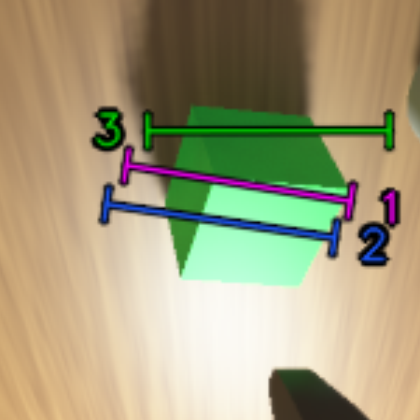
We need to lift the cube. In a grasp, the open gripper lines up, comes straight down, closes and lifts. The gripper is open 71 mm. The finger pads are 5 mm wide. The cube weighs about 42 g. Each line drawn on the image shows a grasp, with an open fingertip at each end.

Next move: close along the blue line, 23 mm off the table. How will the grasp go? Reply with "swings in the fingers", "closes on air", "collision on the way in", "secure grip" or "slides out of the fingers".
secure grip
